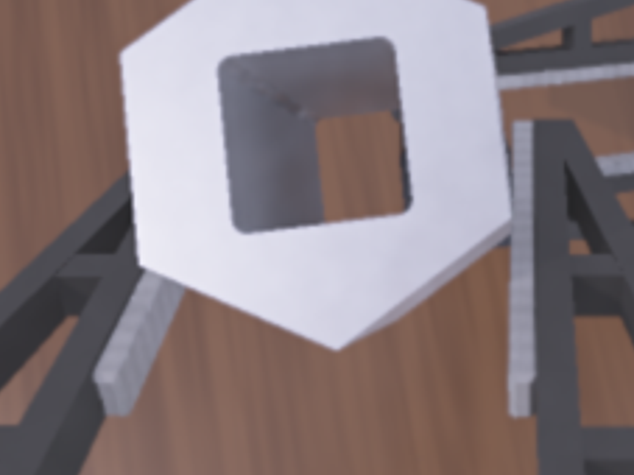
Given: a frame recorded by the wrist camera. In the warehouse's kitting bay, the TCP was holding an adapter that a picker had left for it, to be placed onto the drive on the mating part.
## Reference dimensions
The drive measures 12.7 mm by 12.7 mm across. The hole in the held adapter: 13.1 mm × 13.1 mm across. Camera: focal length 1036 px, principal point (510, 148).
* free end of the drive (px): (458, 199)
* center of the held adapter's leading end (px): (382, 173)
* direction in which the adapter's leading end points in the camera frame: [0.01, 0.10, 0.99]
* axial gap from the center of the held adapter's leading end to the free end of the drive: 7.7 mm
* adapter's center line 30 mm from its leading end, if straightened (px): (374, 280)
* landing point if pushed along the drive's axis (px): (383, 154)

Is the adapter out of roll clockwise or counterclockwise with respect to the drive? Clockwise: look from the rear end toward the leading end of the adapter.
counterclockwise

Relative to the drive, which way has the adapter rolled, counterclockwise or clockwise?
counterclockwise

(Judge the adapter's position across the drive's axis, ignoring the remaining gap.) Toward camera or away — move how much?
5.9 mm away from the camera.

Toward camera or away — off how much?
5.9 mm toward the camera.

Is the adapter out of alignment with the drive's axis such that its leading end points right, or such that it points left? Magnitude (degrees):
right, 5°

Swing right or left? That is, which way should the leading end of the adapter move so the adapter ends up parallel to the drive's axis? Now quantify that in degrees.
left, 5°

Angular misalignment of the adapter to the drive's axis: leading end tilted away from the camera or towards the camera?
away

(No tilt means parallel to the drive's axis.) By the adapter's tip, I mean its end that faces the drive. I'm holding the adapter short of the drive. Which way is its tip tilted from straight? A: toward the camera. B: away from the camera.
B
